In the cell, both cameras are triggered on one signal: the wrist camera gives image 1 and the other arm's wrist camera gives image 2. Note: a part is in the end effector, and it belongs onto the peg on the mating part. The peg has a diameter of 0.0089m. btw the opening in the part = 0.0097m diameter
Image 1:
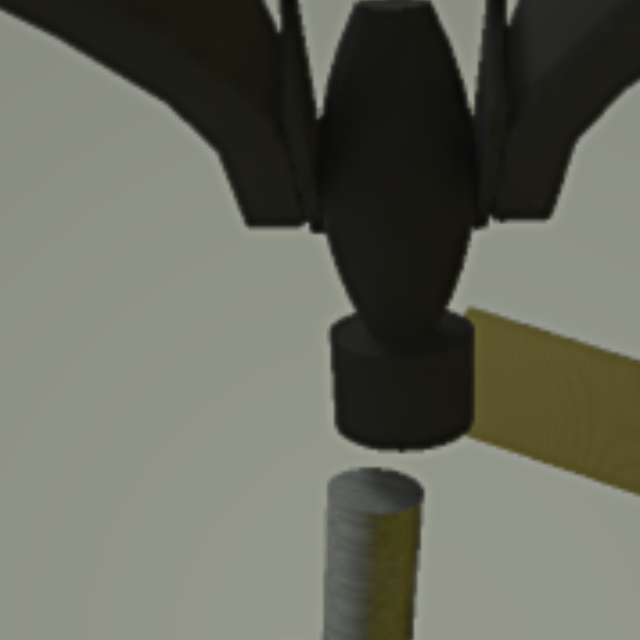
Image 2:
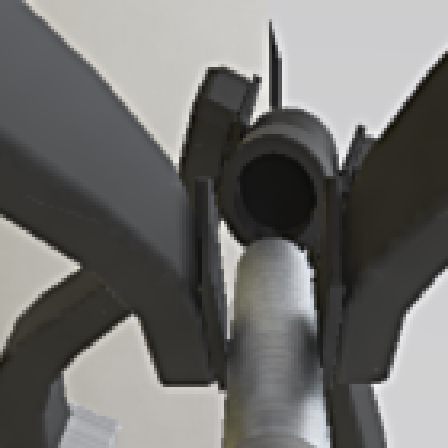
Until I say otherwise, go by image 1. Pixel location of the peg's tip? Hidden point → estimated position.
(375, 489)

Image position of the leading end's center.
(404, 423)

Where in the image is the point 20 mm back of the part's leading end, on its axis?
(398, 207)

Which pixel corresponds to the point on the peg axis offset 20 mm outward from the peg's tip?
(387, 273)

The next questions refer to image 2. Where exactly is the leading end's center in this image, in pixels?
(274, 199)

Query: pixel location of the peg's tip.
(272, 278)

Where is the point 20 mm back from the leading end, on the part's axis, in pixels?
(286, 169)

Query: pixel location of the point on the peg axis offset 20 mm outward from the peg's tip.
(272, 236)

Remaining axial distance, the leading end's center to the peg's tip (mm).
3 mm

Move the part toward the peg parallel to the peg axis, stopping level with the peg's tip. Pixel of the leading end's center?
(274, 206)

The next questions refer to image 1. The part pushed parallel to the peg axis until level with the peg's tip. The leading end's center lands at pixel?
(402, 455)

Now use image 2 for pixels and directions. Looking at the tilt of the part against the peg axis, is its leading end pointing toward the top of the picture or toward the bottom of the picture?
Up

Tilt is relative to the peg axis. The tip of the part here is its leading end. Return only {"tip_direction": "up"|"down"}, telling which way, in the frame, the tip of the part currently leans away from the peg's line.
{"tip_direction": "up"}

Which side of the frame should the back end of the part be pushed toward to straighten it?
Left

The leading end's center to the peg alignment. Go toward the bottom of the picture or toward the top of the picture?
Down

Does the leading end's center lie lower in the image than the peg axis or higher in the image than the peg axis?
Higher

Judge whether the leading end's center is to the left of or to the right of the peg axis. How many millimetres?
0 mm

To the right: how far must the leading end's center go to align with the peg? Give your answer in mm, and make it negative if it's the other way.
0

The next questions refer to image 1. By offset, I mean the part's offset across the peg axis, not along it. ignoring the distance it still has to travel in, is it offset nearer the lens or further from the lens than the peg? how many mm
further from the lens, 7 mm

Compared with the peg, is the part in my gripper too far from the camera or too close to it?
It's too far from the camera.
